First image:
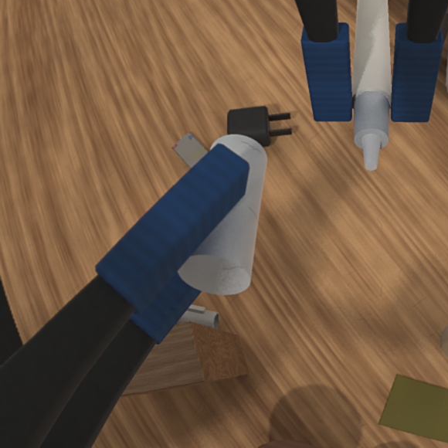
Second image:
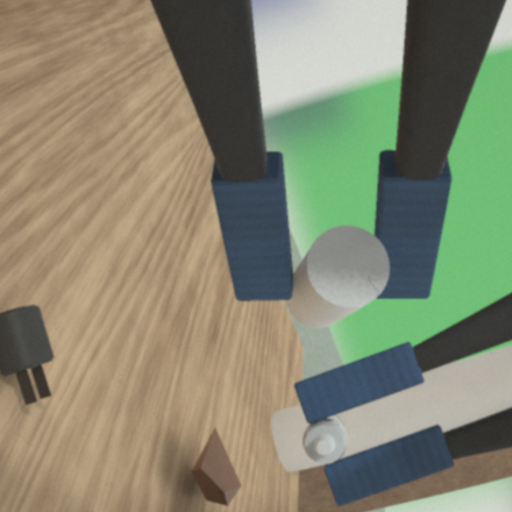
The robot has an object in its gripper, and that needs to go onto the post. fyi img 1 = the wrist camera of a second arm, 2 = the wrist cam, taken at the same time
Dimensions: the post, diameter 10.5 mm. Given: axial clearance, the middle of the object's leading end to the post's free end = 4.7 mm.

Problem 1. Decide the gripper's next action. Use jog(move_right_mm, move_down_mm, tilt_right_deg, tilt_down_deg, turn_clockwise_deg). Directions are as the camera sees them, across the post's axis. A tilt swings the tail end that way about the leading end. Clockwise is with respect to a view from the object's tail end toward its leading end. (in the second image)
jog(1.5, 33.7, -11, -1, 0)
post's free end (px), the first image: (371, 166)
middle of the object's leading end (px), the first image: (238, 156)
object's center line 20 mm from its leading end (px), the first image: (224, 220)
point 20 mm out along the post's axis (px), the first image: (370, 235)
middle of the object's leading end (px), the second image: (316, 296)
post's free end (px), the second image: (324, 447)
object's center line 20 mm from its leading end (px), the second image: (333, 280)
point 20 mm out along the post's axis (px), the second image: (322, 453)
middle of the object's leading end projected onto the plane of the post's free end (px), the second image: (317, 299)
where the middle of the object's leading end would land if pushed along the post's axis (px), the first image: (242, 141)
